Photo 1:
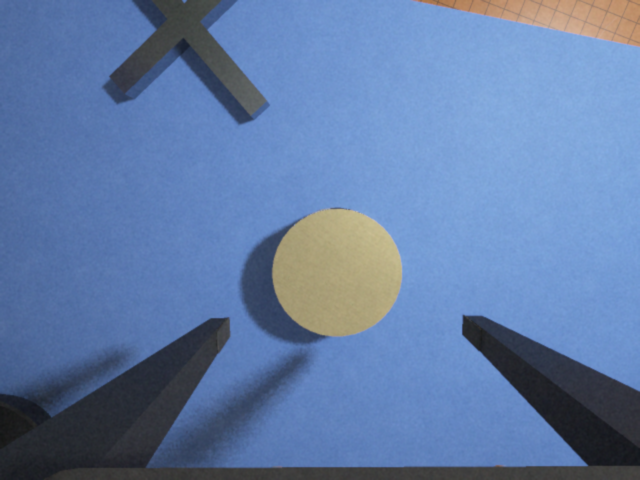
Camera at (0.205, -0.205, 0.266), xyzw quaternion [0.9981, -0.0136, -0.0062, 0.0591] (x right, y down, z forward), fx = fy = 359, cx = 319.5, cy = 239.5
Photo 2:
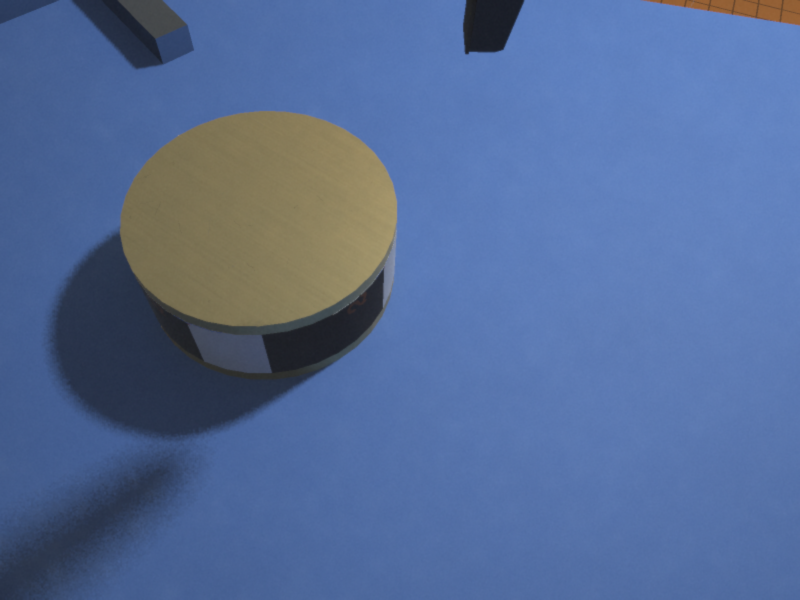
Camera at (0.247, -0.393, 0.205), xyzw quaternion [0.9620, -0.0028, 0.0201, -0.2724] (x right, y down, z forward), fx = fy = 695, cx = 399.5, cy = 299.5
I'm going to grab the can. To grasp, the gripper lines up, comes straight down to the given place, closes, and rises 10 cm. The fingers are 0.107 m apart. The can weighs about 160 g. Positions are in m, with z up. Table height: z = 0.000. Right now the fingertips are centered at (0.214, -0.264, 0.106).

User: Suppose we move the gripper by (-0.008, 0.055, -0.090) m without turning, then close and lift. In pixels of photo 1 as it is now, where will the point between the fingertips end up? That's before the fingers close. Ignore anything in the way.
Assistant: (324, 202)

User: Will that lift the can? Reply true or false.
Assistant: false

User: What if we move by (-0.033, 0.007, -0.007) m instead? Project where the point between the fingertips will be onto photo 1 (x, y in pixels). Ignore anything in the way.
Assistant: (276, 307)

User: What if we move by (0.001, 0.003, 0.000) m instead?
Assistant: (347, 318)
